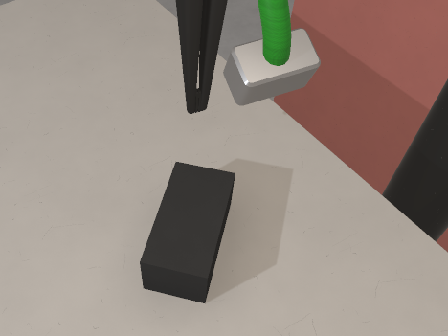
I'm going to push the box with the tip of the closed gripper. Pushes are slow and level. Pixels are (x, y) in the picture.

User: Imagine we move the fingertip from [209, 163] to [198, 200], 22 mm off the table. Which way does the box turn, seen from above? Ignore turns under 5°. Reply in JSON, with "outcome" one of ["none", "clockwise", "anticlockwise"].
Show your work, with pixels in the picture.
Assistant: In the picture, it goes mostly down.
The center of mass is at [189, 230].
The push's line passes through the center of mass.
Pushing down, through the center of mass, slides it with almost no turn.
Answer: {"outcome": "none"}
